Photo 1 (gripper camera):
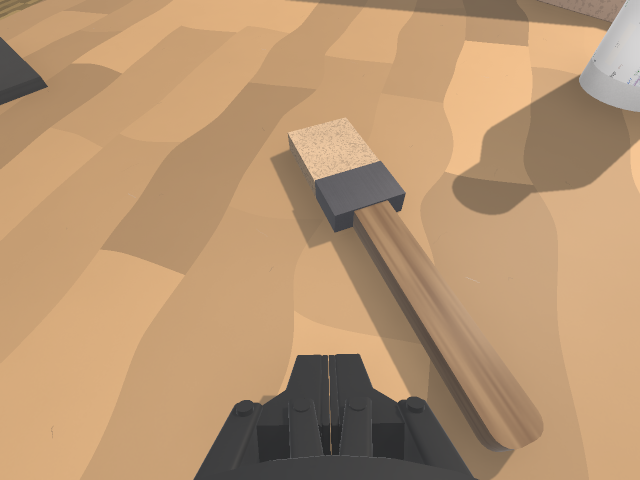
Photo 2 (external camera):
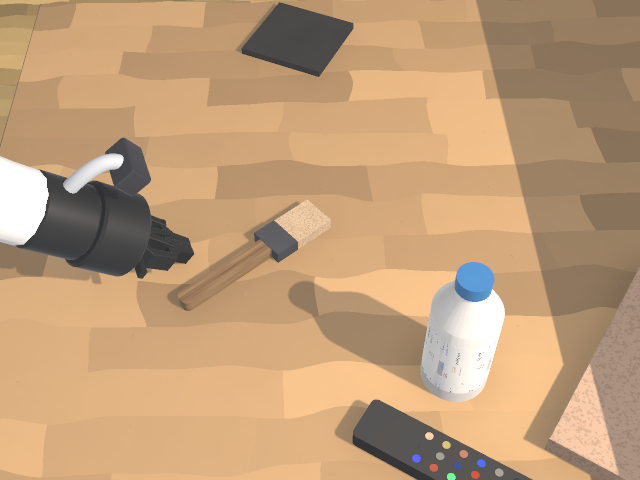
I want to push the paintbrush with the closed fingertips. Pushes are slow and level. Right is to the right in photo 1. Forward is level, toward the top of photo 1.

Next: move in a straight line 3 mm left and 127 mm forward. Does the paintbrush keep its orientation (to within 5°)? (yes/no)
no

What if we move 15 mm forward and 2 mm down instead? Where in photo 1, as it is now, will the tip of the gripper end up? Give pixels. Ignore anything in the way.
[327, 334]

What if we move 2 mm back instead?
[329, 380]

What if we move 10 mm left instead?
[301, 374]
